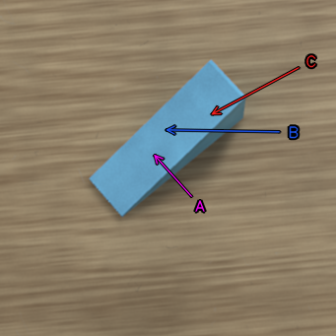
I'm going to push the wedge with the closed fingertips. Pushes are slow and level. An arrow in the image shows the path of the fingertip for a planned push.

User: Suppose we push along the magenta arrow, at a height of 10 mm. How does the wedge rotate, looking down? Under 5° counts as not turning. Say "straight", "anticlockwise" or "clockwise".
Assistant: clockwise
